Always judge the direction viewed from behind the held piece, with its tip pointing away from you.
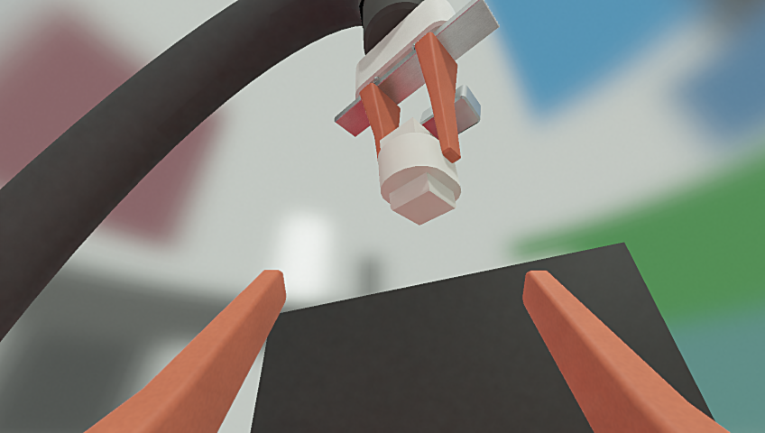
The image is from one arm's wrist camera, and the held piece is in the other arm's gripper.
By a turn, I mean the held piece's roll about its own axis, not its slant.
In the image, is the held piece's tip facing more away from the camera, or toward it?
toward
